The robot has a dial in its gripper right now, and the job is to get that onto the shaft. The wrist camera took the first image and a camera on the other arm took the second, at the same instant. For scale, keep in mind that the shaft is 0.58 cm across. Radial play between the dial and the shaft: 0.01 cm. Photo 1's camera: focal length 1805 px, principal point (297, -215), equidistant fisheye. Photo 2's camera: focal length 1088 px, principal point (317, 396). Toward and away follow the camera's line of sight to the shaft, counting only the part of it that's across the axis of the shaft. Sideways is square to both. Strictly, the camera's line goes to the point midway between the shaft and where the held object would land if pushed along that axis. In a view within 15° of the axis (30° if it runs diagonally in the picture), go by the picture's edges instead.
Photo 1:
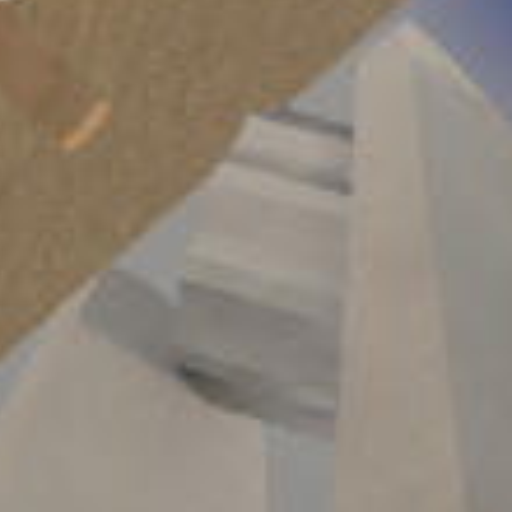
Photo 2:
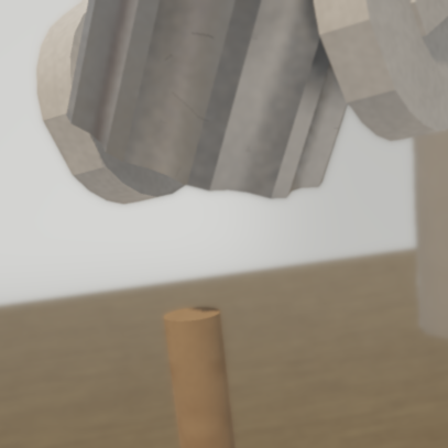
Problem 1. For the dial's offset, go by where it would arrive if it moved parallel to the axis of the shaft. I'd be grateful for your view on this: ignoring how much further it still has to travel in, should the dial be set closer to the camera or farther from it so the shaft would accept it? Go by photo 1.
farther
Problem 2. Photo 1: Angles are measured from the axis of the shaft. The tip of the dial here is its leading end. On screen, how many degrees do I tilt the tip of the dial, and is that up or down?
25°, up
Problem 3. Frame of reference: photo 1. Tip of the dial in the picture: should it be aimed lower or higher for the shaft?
higher
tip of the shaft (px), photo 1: (85, 126)
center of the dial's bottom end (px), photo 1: (226, 249)
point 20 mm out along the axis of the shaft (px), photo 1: (256, 280)
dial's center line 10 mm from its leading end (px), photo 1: (341, 282)
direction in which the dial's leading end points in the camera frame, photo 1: [-0.94, -0.22, 0.25]
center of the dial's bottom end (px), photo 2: (198, 138)
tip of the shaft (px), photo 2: (191, 313)
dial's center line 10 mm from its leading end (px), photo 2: (224, 38)
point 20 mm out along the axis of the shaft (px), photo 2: (167, 108)
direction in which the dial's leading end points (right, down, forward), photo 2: [-0.30, 0.82, 0.50]
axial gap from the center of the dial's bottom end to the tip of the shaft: 16.8 mm
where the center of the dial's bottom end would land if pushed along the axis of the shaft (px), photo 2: (217, 306)
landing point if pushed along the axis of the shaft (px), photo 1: (81, 117)
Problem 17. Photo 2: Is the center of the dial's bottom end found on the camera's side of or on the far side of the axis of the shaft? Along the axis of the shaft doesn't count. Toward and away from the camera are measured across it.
far side
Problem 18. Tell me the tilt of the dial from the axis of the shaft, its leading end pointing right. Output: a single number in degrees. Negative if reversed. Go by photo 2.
-20
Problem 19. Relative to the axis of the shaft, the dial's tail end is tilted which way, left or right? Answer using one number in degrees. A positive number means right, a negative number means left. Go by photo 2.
20
